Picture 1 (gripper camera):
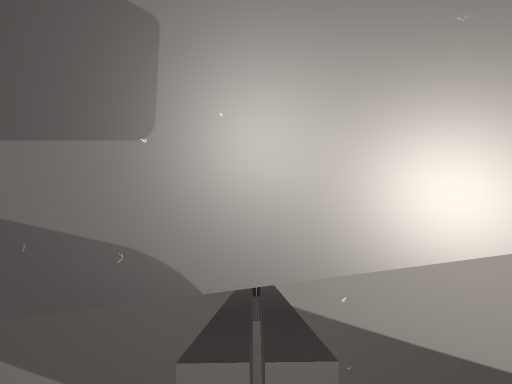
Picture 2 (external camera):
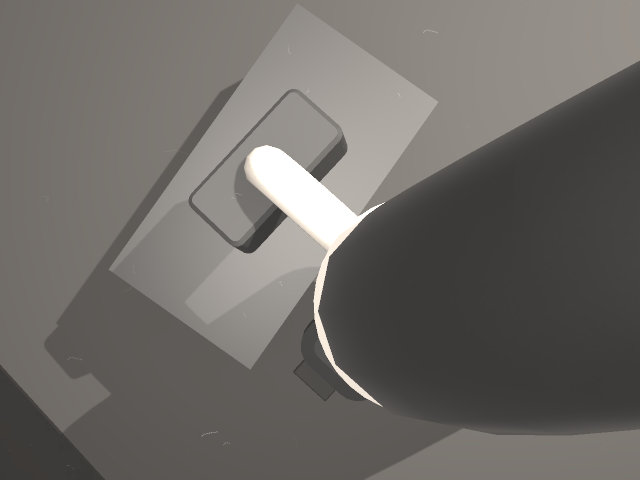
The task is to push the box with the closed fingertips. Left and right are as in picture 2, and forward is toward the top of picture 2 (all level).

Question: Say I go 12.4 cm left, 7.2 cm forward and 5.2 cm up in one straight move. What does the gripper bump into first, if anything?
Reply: The box
